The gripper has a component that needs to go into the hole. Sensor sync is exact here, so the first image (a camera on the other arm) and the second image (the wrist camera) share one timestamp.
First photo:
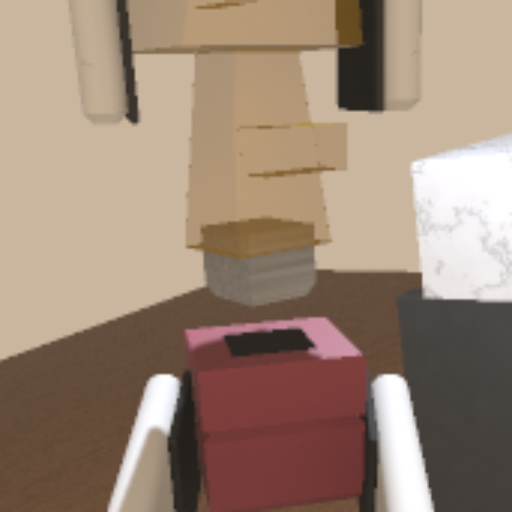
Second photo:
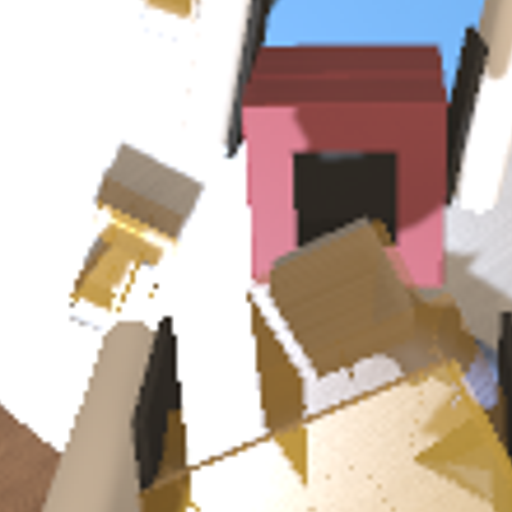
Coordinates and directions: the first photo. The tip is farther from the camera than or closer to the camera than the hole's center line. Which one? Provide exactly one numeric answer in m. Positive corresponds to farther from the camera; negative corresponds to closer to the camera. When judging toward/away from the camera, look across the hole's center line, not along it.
+0.0072
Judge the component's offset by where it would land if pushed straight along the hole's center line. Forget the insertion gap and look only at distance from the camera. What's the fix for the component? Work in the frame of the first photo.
Move it toward the camera.
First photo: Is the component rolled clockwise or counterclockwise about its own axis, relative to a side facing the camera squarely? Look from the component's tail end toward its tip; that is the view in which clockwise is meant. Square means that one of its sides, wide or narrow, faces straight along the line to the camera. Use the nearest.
Counterclockwise
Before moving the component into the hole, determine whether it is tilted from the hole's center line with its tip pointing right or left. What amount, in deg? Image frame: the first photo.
0.2 degrees left
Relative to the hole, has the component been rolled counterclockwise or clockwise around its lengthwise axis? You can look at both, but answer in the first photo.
Counterclockwise
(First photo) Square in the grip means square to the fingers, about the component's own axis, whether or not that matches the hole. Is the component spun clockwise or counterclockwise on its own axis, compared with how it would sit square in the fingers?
Counterclockwise
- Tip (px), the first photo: (260, 295)
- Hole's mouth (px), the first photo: (268, 341)
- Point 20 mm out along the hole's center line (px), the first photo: (260, 211)
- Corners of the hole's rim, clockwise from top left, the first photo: (221, 334), (300, 327), (318, 348), (232, 357)
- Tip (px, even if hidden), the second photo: (343, 272)
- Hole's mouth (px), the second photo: (346, 200)
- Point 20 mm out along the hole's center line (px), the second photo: (344, 274)
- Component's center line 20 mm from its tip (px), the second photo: (340, 355)
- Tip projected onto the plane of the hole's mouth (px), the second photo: (344, 252)
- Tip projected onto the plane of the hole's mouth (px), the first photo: (263, 329)
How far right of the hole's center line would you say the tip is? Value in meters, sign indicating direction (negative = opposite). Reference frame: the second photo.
0.0000
